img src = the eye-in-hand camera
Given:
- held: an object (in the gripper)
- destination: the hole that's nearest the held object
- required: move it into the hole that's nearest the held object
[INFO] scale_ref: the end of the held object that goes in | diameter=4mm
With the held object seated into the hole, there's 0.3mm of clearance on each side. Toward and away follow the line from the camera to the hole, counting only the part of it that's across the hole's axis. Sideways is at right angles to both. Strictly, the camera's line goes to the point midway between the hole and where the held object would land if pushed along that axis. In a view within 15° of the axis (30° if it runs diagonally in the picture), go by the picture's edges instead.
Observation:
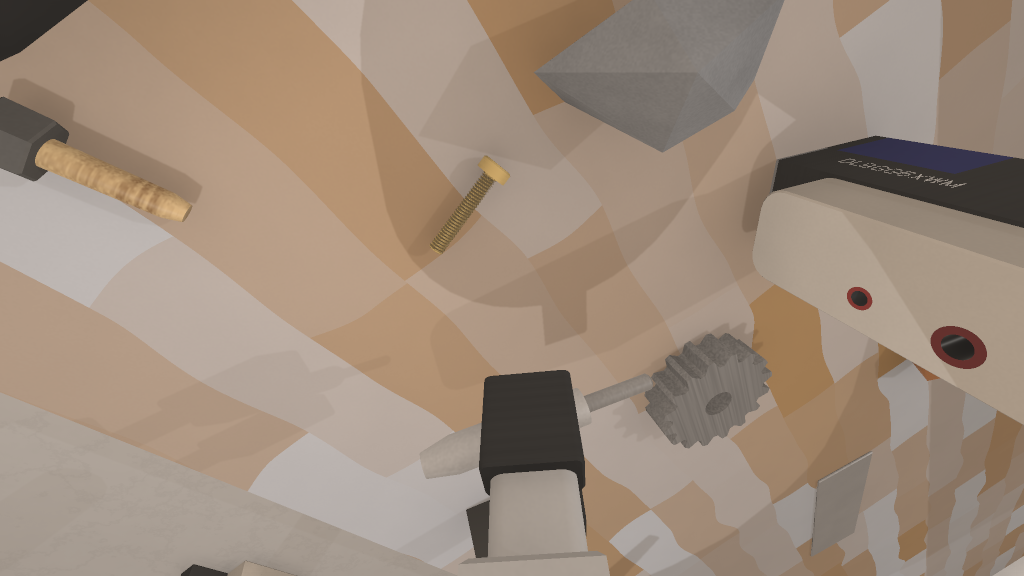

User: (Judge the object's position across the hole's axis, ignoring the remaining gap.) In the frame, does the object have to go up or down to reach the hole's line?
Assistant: It has to go up in the frame.
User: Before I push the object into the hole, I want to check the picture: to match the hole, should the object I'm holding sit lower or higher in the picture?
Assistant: higher
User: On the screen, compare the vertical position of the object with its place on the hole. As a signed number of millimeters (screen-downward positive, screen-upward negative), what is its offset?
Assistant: +3.0 mm
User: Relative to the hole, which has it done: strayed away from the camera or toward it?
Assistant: toward
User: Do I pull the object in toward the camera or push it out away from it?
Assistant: Push it out away from the camera, 2.7 mm.
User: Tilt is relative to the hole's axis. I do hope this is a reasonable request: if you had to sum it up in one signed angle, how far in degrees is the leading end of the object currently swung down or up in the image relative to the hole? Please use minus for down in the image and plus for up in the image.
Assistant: +2°
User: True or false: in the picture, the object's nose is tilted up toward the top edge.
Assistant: True
